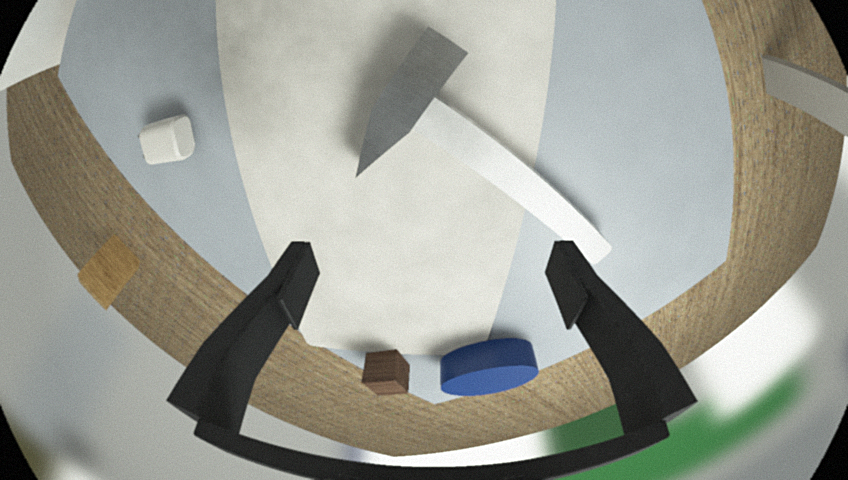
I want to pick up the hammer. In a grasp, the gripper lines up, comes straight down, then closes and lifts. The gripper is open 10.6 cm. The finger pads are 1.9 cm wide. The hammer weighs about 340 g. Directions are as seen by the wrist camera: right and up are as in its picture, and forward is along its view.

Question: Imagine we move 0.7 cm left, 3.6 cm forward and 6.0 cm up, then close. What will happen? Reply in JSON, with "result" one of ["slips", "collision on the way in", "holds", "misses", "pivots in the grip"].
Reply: {"result": "collision on the way in"}

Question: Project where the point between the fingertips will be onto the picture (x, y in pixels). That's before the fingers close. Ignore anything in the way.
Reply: (418, 149)

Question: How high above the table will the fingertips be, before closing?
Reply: 1.2 cm
